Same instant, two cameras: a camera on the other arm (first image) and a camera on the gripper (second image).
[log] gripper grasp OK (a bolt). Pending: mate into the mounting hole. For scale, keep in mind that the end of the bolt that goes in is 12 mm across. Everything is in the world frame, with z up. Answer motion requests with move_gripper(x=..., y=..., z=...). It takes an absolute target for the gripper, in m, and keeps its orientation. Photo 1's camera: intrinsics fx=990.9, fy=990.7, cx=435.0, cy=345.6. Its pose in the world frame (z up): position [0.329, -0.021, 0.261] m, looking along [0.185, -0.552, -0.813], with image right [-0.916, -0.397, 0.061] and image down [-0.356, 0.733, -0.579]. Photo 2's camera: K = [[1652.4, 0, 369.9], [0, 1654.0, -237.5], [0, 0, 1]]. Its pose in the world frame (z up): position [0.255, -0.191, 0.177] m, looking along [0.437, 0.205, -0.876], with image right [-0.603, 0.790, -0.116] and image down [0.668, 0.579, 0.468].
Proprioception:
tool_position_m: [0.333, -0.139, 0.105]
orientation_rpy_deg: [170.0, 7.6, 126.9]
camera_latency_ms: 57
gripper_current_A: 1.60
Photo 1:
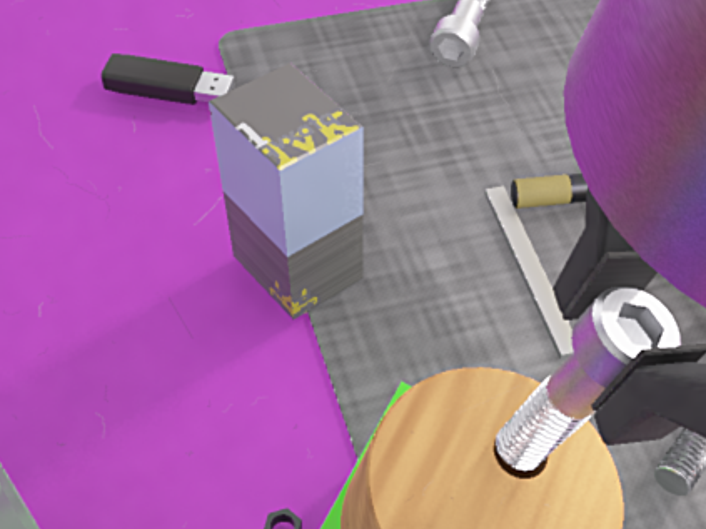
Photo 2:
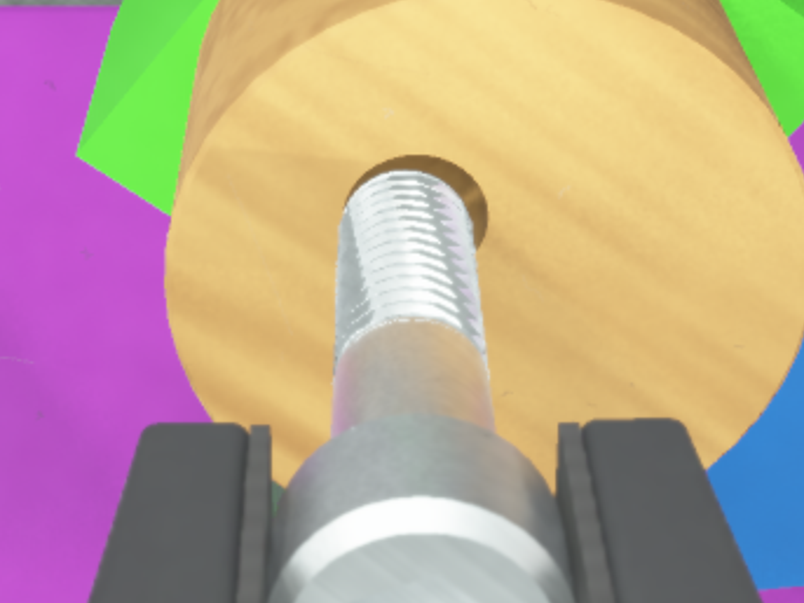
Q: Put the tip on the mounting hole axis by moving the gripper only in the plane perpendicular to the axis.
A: move_gripper(x=0.332, y=-0.139, z=0.105)
